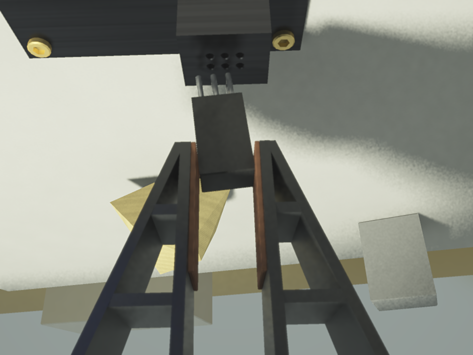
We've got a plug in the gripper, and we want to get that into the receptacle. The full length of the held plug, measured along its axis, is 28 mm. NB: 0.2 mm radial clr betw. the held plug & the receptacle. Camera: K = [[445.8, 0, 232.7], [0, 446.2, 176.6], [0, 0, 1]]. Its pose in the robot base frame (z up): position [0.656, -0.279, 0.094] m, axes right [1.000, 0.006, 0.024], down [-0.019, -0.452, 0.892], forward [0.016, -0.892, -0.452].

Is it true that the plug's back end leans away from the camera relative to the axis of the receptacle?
No
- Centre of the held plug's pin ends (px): (213, 80)
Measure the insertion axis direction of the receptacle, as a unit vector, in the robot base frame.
[0.00, 0.00, -1.00]
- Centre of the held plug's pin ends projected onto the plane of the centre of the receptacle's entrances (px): (213, 72)
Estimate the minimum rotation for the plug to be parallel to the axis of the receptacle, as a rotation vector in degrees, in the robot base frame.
[2, -6, 0]
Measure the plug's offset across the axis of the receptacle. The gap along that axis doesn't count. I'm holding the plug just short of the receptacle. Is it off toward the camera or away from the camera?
It's off away from the camera.
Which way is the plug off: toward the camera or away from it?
Away from the camera, 3.7 mm.
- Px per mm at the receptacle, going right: 4.2
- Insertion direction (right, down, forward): [-0.02, -0.89, 0.45]
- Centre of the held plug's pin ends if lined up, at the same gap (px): (225, 70)
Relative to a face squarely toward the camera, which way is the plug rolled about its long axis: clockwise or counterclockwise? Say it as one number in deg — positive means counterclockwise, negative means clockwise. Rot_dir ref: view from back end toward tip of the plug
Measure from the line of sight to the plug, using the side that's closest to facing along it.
-3
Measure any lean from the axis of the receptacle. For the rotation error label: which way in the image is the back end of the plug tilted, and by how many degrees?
Right, 6°
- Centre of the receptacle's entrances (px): (225, 61)
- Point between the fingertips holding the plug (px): (225, 157)
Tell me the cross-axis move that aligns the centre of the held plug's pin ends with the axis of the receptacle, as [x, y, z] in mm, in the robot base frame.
[2.9, 3.7, 0.0]
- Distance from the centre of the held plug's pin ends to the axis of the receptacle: 4.7 mm
